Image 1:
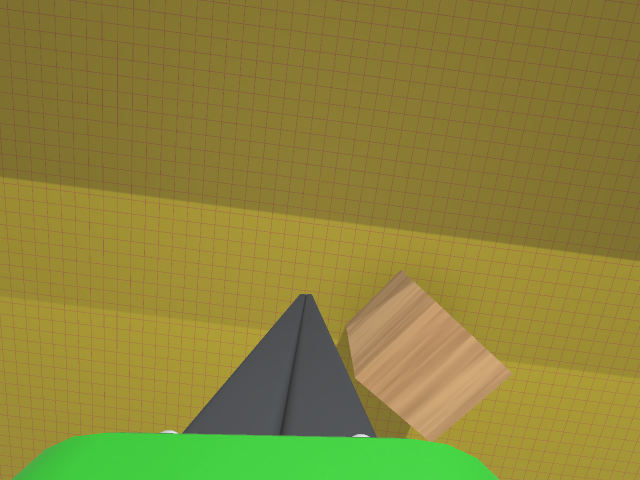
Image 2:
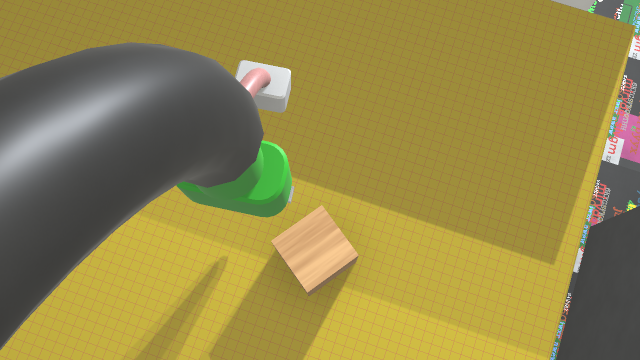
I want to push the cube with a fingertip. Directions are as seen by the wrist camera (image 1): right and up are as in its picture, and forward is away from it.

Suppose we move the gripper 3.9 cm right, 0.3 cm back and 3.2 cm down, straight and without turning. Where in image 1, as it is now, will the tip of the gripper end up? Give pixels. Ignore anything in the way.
(370, 355)

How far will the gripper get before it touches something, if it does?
About 3.1 cm

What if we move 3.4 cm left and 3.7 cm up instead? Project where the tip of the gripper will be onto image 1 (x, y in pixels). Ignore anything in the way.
(250, 238)

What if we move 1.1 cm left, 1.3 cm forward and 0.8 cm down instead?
(290, 308)

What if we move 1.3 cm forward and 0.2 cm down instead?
(307, 298)

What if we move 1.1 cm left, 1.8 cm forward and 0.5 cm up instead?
(290, 286)

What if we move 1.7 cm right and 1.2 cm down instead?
(333, 319)
